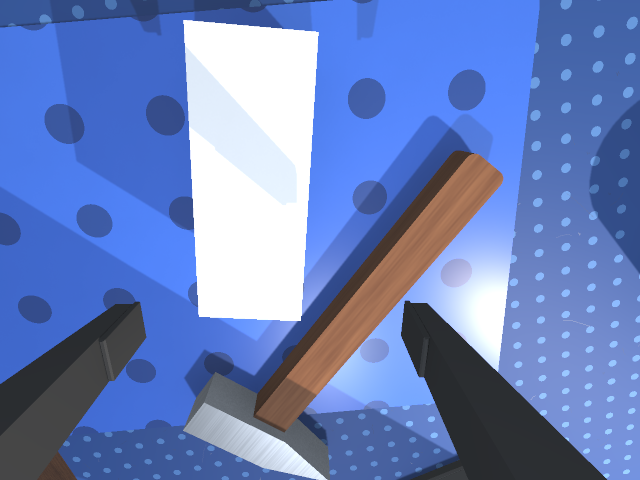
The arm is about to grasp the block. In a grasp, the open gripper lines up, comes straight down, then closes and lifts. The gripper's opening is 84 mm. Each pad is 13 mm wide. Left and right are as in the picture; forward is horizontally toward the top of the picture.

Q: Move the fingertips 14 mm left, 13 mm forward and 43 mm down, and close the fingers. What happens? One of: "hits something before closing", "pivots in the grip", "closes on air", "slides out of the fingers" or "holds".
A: holds

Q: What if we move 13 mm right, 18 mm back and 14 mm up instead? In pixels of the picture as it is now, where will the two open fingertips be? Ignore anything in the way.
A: (177, 397) and (451, 393)

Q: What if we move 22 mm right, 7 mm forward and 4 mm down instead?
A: (212, 292) and (464, 292)
